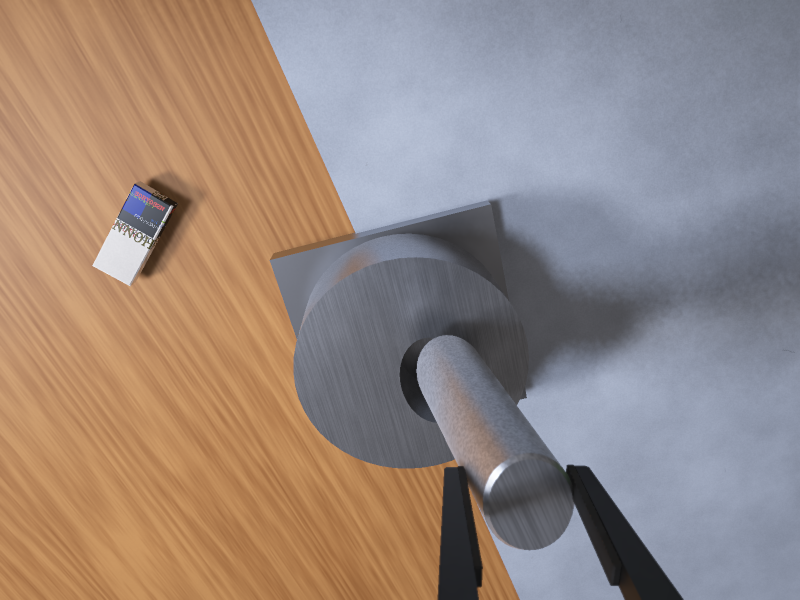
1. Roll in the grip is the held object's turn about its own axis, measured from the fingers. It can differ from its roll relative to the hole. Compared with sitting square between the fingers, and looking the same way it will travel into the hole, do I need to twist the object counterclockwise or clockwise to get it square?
clockwise
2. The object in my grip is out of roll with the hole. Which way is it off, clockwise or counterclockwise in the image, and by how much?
Counterclockwise, by 11°.
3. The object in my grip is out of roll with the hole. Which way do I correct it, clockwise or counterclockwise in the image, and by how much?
Clockwise, by 11°.
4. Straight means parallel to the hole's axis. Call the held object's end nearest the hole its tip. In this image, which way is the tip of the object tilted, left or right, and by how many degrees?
Left, 9 degrees
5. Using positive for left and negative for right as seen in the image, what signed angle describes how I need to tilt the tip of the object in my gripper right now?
-9°
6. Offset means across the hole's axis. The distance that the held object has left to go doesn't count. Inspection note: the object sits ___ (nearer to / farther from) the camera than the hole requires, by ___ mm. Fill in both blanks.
Nearer to, 7 mm
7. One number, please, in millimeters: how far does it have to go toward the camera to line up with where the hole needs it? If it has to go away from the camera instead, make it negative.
-7 mm
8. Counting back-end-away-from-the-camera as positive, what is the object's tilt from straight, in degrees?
7 degrees
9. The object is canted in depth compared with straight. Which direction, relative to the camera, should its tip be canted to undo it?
Away from the camera
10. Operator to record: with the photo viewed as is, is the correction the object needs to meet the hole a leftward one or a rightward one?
Leftward
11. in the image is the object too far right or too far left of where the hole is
too far right
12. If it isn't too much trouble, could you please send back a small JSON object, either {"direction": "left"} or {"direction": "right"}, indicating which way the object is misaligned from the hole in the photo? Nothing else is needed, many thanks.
{"direction": "right"}
